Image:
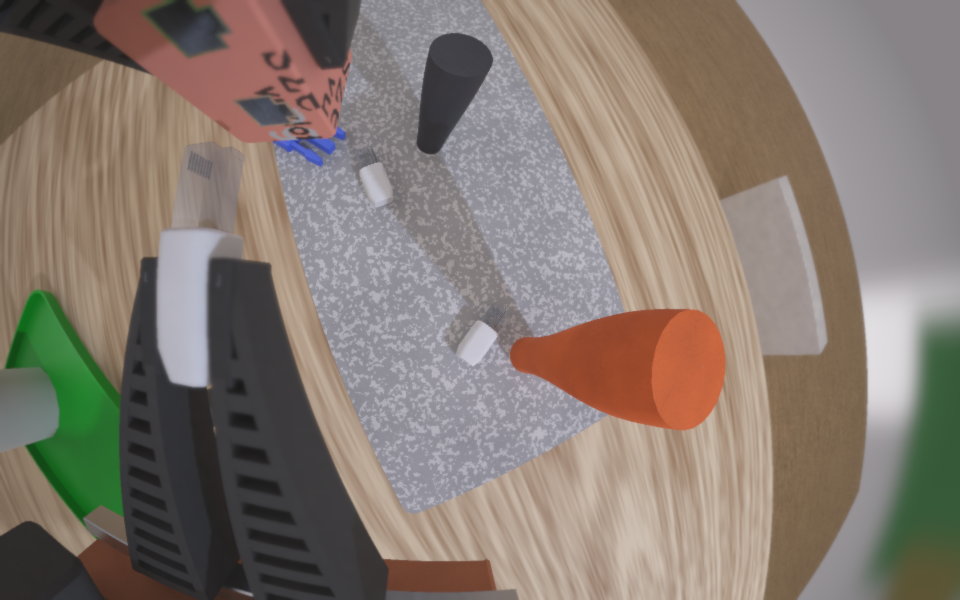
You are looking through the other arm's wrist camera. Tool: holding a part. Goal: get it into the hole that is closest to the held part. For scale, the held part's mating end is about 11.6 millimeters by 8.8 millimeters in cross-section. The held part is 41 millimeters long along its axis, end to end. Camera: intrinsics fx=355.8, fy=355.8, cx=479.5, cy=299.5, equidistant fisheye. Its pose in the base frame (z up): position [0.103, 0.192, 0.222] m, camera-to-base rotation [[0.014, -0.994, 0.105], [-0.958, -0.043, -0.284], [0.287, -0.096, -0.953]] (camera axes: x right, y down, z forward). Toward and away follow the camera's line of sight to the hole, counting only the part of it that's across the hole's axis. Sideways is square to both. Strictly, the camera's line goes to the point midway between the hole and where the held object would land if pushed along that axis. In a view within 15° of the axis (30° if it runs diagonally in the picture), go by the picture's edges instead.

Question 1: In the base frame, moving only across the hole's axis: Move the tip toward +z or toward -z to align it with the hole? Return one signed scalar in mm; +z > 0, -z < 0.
-5.1
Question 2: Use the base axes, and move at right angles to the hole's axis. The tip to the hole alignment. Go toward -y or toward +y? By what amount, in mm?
6.5 mm -y
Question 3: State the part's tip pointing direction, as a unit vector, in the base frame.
[0.99, 0.00, 0.15]
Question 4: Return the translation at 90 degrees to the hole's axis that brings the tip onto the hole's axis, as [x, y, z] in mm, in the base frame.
[0.8, -6.5, -5.1]
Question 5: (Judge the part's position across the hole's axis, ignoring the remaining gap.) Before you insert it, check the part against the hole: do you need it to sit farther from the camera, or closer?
Farther
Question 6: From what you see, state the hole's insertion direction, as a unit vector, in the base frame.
[0.99, 0.00, 0.15]
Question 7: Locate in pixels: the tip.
[215, 152]
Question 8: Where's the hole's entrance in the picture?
[264, 112]
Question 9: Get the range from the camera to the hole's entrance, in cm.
7.9 cm
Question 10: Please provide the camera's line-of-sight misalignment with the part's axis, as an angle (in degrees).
72
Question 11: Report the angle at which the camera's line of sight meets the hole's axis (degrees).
65
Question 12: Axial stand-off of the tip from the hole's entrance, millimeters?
10.6 mm
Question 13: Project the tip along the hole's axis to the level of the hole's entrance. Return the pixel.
[228, 102]
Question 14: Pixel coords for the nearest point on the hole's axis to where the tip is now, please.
[254, 160]
